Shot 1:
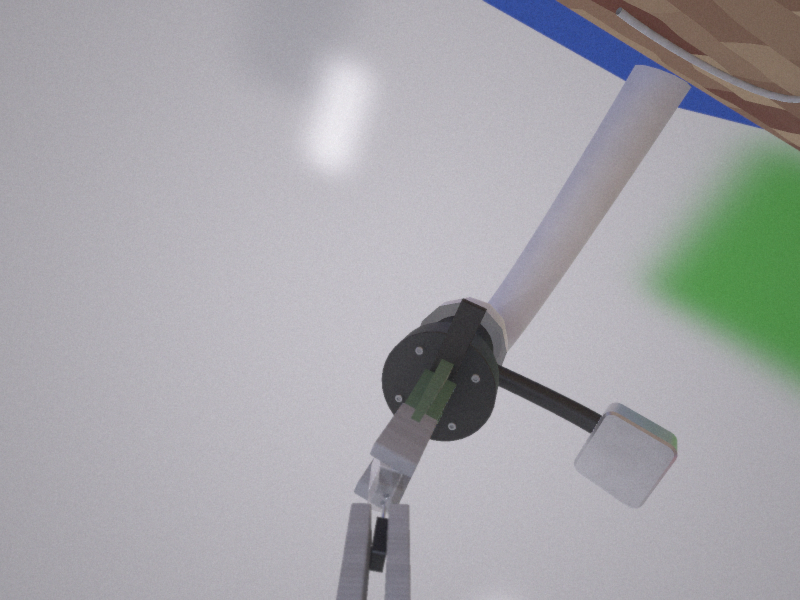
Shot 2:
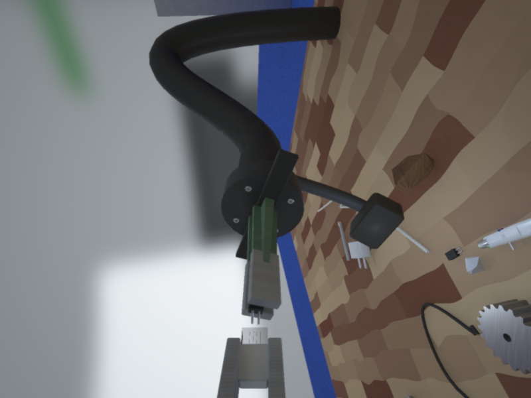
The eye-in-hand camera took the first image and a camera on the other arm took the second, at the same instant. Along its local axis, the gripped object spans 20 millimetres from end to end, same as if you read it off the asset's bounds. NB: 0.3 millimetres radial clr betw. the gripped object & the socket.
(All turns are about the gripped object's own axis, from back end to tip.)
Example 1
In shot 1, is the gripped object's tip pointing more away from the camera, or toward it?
away
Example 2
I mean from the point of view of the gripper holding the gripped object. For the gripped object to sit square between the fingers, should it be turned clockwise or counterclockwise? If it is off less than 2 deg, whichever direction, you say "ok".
counterclockwise
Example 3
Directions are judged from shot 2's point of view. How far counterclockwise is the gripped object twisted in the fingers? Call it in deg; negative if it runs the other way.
8
